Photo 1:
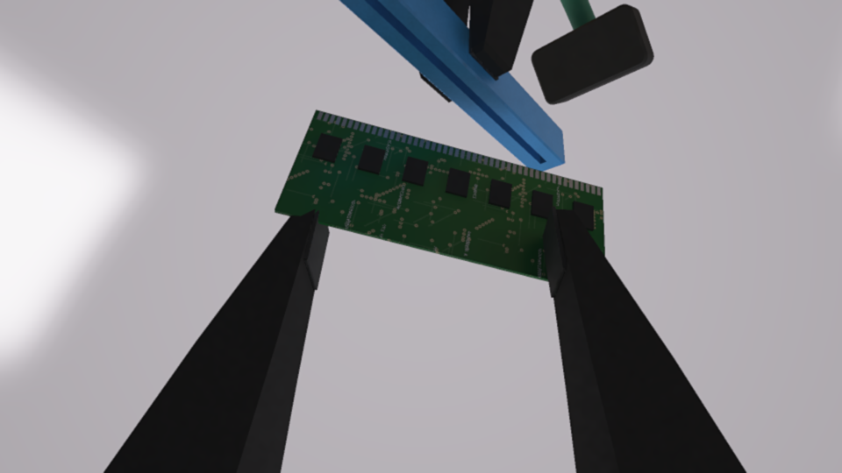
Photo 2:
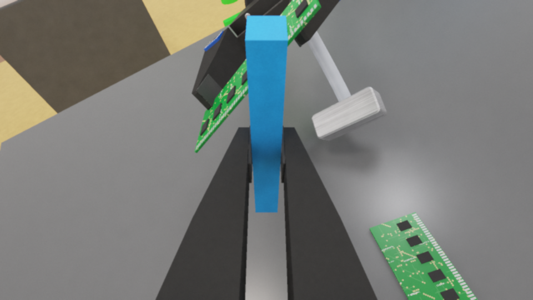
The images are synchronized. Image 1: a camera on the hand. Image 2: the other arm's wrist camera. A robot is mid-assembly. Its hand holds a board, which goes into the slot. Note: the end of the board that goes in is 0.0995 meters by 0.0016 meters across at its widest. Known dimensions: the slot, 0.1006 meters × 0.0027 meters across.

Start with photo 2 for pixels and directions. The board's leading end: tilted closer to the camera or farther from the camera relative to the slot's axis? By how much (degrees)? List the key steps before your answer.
Leading end at [246, 92]
10 mm back along its center line: [247, 82]
If it were straight, that would be at [247, 79]
The difference has a component of 2.6 px farther from the camera
At about 1.6 px/mm, that's 2.6 / 1.6 = 1.6 mm
Its back end leans asin(1.6 / 10) = 9° that way, so its leading end points closer to the camera
So: closer, 9 degrees
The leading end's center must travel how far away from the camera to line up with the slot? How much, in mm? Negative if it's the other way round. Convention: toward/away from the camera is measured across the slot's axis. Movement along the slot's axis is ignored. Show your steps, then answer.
Photo 2: leading end at [246, 92], slot at [267, 127]
Photo 1: leading end at [462, 150], slot at [466, 89]
Let g be the gap along the axis, d the offset away from photo 2's camera, and s the offset to the right in photo 2
s ≈ -10.5 mm
In photo 2 it looks 17.0 mm out along the axis: 0.73 g - 0.69 d - 0.03 s = 17.0
In photo 1 it looks -0.8 mm across the axis (right is positive): -0.64 d + 0.77 s = -0.8
Solving: g = 12.1 mm, d = -11.4 mm
So: +11.4
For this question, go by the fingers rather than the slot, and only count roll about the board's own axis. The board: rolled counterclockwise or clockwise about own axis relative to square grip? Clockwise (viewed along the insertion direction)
clockwise
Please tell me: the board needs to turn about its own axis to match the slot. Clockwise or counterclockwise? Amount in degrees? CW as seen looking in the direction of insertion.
clockwise, 38 degrees
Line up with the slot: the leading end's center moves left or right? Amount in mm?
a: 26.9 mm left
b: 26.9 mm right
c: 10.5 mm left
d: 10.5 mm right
d
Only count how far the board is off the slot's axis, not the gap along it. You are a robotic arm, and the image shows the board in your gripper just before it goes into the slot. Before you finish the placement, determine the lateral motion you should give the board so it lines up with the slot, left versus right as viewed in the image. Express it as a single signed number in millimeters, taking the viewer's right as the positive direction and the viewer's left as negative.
+10.5 mm
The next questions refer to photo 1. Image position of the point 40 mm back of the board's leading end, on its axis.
[444, 252]
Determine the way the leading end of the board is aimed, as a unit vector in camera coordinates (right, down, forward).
[0.17, -0.83, 0.53]
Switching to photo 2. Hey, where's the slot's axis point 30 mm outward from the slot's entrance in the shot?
[267, 88]
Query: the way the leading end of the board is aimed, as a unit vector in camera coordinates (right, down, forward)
[0.00, 0.66, -0.75]
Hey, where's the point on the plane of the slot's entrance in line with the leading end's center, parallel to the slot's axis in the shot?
[245, 109]
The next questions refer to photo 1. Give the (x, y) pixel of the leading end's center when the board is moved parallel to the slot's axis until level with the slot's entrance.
[463, 121]
